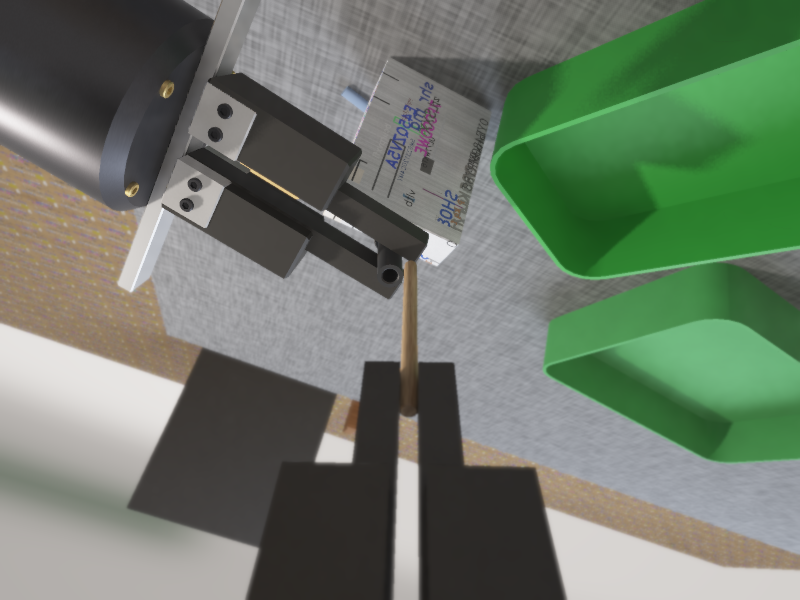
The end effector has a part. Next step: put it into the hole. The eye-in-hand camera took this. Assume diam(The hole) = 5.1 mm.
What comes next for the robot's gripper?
Tilt the part's tail end 3° right, pivoting on its tip. Shift the part 7 mm left and 4 mm away from the camera. Then slide it straight in.
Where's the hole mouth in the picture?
(390, 276)
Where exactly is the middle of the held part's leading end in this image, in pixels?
(410, 265)
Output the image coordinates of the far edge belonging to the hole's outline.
(390, 283)
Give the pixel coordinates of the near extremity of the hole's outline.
(389, 269)
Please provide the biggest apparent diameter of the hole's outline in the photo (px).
16
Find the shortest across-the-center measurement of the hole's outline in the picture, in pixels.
14
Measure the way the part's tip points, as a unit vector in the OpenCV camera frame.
[0.03, -0.53, 0.85]
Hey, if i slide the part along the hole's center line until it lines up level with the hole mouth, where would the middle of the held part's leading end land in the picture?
(410, 263)
